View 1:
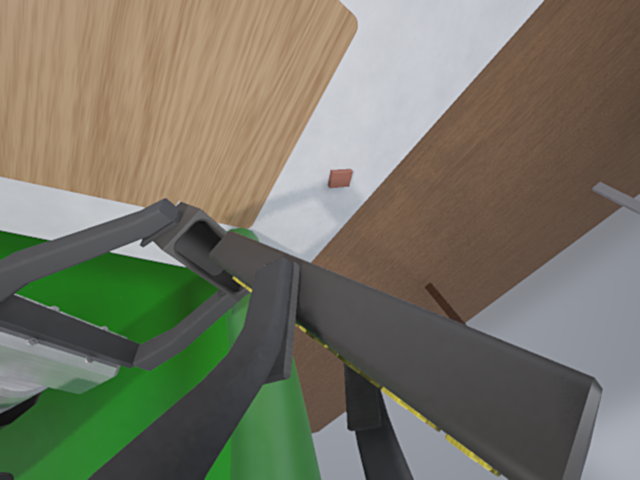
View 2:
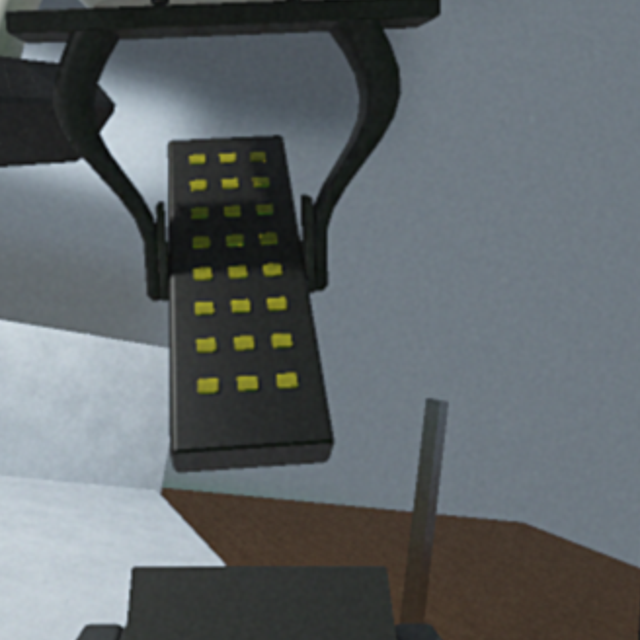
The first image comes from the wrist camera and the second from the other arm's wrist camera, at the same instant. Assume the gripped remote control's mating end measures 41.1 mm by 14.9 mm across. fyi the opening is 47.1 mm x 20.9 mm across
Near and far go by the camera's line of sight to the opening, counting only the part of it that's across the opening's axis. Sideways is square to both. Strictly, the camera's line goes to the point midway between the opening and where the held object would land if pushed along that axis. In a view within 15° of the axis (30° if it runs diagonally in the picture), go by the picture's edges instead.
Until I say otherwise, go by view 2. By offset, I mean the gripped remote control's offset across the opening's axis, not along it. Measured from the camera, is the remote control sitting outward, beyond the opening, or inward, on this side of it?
Outward
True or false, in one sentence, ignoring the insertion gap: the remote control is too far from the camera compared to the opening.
True, it is too far from the camera.
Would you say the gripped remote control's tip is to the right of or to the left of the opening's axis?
left
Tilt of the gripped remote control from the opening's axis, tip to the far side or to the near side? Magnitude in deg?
far side, 1°
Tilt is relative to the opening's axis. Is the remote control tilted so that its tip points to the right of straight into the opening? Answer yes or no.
yes
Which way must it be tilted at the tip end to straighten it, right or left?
left
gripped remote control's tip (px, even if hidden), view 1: (251, 269)
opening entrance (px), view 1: (221, 259)
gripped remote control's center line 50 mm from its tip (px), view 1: (318, 309)
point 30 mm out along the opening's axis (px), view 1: (248, 276)
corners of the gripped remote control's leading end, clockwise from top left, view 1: (230, 231), (286, 279), (270, 301), (209, 255)
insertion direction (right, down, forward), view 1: [-0.66, -0.21, 0.72]
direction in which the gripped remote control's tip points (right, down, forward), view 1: [-0.62, -0.18, 0.76]
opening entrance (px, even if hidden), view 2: (257, 581)
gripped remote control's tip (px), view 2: (252, 458)
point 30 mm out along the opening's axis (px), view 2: (255, 449)
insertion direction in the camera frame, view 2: [0.00, 0.78, -0.63]
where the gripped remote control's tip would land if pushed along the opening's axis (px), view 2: (254, 585)
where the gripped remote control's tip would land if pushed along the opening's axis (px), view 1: (225, 253)
